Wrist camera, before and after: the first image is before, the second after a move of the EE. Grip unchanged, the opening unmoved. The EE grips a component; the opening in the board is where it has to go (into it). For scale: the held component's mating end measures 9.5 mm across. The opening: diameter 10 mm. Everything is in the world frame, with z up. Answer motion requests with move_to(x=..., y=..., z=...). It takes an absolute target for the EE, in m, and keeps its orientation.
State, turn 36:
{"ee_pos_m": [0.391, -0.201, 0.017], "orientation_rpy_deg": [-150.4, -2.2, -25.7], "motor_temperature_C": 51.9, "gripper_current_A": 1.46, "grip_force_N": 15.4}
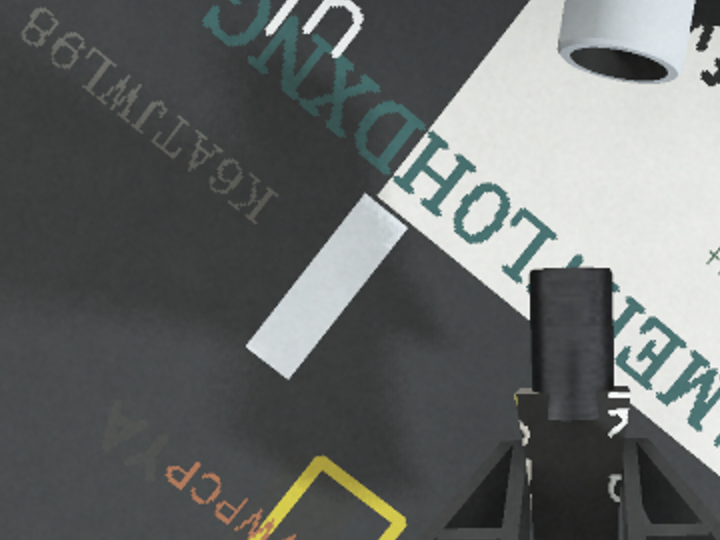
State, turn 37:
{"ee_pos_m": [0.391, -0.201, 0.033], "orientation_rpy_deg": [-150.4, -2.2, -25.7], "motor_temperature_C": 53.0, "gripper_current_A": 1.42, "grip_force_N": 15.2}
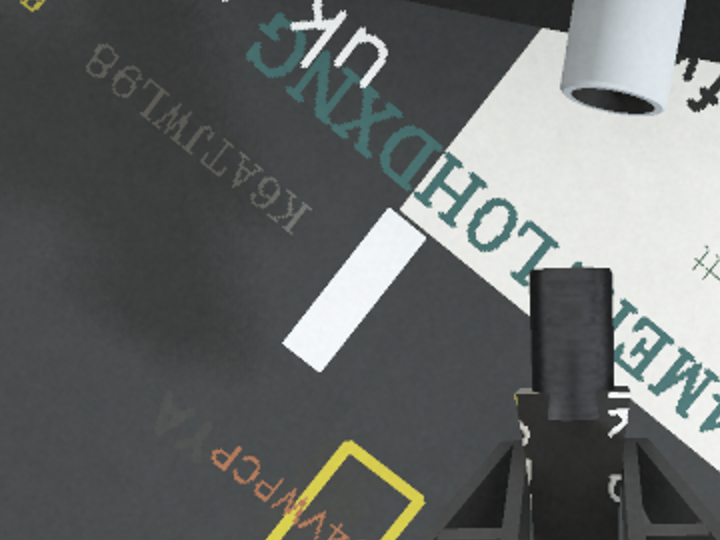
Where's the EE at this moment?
[0.391, -0.201, 0.033]
